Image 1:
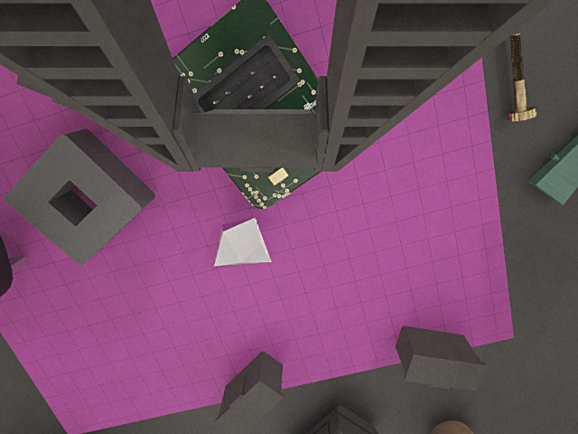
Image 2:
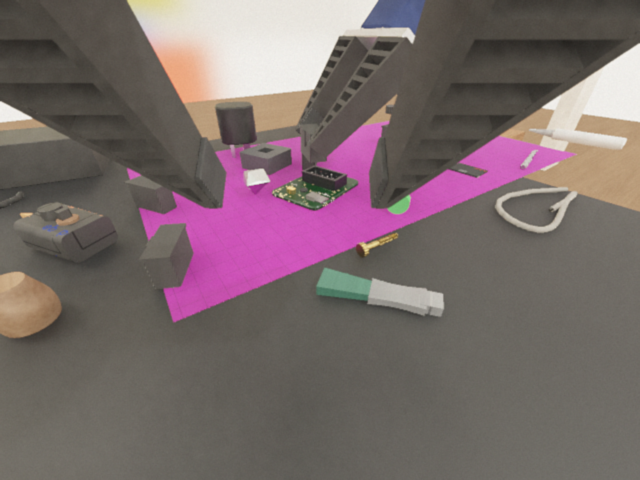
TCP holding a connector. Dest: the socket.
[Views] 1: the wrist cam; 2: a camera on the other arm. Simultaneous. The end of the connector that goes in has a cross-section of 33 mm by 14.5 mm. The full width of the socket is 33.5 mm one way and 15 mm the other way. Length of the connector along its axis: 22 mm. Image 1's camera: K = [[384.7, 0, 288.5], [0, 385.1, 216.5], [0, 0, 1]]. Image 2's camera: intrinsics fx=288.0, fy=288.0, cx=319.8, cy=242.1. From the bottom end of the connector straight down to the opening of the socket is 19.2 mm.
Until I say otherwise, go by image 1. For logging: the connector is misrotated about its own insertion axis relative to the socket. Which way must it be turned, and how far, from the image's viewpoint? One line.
counterclockwise 36 degrees
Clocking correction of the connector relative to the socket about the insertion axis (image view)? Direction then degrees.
CCW 36 deg
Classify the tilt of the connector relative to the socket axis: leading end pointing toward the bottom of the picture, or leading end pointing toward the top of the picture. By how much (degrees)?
Down, 1°
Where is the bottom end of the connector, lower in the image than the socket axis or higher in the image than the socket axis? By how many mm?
Lower, 12.5 mm
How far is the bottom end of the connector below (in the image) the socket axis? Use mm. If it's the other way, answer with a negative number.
+12.5
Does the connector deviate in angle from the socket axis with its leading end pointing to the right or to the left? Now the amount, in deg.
Right, 1°
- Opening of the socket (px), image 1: (243, 90)
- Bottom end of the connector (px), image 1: (262, 131)
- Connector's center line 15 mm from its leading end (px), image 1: (257, 137)
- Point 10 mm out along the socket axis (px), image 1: (239, 91)
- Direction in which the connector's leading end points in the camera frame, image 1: [0.03, -0.33, 0.94]
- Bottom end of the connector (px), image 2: (313, 156)
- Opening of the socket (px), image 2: (324, 172)
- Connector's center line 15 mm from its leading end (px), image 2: (313, 138)
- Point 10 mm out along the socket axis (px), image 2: (324, 162)
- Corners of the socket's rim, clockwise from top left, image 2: (305, 171), (314, 166), (343, 174), (334, 179)
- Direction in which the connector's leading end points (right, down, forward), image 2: [-0.01, 0.83, 0.56]
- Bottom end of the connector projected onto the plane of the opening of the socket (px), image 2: (313, 177)
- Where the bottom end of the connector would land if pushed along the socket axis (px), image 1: (266, 124)
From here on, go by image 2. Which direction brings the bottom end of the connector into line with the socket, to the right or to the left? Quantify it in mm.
Right, 9.6 mm
